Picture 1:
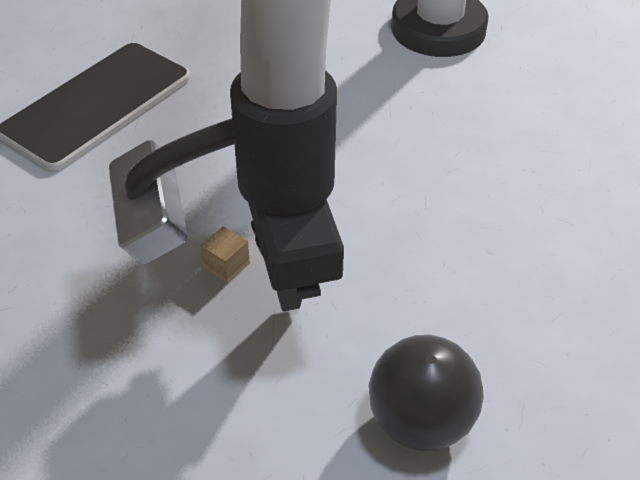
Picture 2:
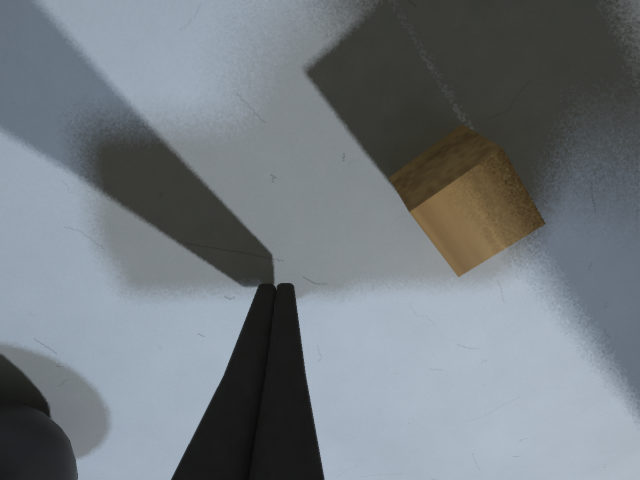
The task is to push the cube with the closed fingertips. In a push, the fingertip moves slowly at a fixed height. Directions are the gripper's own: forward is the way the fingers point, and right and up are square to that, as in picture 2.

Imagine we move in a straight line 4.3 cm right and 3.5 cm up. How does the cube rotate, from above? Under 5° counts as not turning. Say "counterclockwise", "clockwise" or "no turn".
clockwise

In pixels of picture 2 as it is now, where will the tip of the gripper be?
(427, 191)

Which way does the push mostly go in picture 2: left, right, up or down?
right

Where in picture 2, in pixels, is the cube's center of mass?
(460, 198)

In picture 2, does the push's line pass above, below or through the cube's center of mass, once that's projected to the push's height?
Above it

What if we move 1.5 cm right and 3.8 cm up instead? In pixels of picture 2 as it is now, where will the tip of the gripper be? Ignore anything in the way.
(323, 183)

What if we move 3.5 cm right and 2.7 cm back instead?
(408, 358)

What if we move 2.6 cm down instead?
(281, 357)
